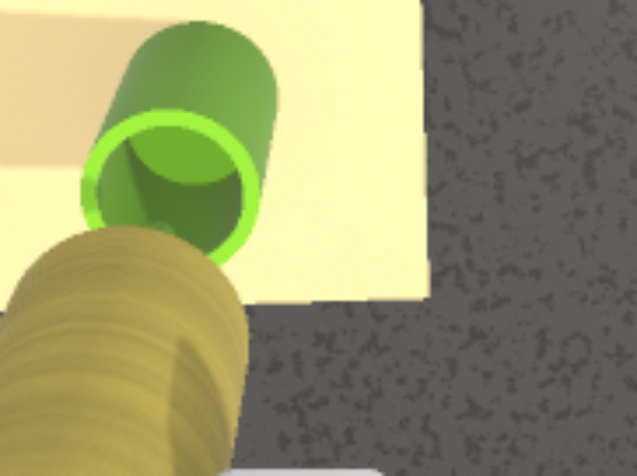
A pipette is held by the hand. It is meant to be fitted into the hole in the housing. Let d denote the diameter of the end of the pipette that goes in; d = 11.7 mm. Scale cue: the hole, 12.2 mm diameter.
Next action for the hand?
It's lined up and straight, so push it straight in.
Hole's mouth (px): (170, 195)
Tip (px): (158, 235)
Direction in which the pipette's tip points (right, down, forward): [-0.05, -0.28, 0.96]
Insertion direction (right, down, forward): [-0.05, -0.28, 0.96]
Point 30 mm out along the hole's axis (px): (129, 331)
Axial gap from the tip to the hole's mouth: 9.2 mm
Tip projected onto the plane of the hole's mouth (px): (170, 197)
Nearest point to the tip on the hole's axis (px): (159, 232)
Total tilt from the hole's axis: 0.0°
